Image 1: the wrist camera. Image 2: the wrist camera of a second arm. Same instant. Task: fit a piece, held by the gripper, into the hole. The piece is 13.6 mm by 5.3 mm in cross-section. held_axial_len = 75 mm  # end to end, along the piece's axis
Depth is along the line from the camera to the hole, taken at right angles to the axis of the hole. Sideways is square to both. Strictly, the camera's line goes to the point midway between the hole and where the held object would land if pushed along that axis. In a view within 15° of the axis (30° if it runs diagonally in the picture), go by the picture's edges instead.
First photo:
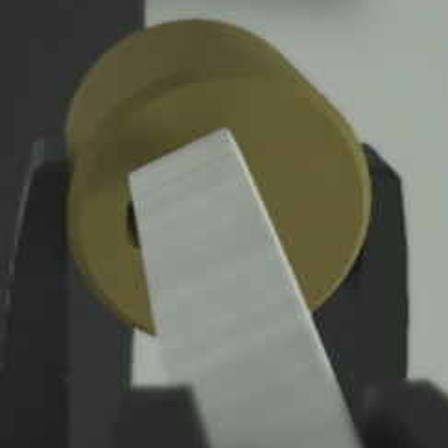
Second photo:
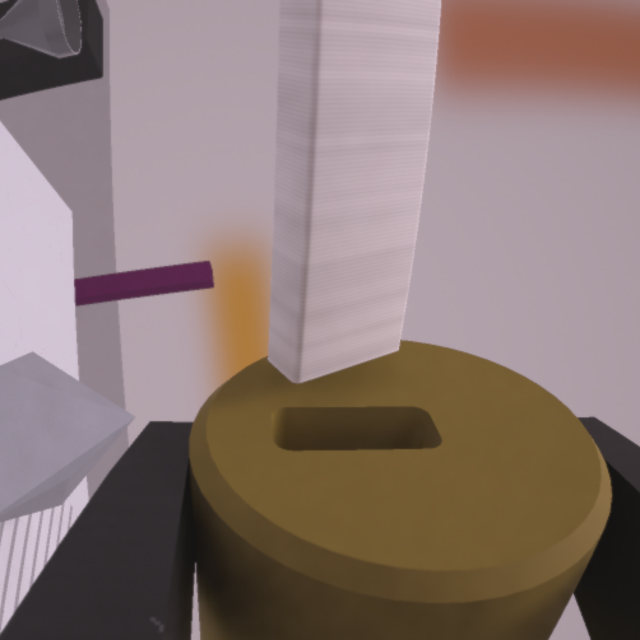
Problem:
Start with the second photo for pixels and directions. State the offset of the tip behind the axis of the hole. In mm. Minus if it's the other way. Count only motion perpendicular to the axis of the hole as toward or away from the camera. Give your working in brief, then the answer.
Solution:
The second photo: tip at [335, 353], hole at [356, 427]
The first photo: tip at [185, 168], hole at [185, 223]
Let g be the gap along the axis, d the offset away from the second photo's camera, and s the offset to the right in the second photo
s ≈ -2.7 mm
In the second photo it looks 7.2 mm out along the axis: 0.84 g + 0.54 d + 0.02 s = 7.2
In the first photo it looks -6.5 mm out along the axis: 0.43 g - 0.77 d + 0.47 s = -6.5
Solving: g = 3.1 mm, d = 8.5 mm
Answer: 8.5
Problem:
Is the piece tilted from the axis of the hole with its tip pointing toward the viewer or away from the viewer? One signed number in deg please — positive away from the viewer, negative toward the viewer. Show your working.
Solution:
If it were straight, the piece would be seen about 64° from end-on
It's seen about 59° from end-on
Its back end leans 64 - 59 = 5° toward the viewer, so its tip points away from the viewer
Answer: 5
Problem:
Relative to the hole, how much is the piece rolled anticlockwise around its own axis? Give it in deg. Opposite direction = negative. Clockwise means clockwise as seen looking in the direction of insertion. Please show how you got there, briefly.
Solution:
Across its tip, its midline runs from [279, 371] to [385, 338]
Matched to the hole, that would run from [269, 352] to [399, 354]
So it's rolled about 29° anticlockwise
Answer: 29
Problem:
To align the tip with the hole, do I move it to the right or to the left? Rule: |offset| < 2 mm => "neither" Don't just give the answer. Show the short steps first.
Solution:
Tip at [335, 353], hole at [356, 427]
Gap along the axis ≈ 3.2 mm
Pushed straight in, it lands at [333, 380]
Its miss has a component of 27.6 px to the left
Scale that way ≈ 10.16 px/mm
Offset = 27.6 / 10.16 = 2.7 mm
Answer: Right
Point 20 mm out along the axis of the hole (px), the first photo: [209, 298]
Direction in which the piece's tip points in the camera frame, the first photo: [-0.01, -0.58, 0.81]
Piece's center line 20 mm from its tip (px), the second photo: [354, 160]
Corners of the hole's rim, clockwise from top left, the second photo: [270, 407], [425, 406], [446, 448], [274, 450]
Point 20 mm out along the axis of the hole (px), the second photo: [377, 211]
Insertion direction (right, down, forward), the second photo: [0.00, 0.87, 0.48]
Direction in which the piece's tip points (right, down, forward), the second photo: [-0.01, 0.82, 0.57]
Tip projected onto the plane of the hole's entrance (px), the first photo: [182, 159]
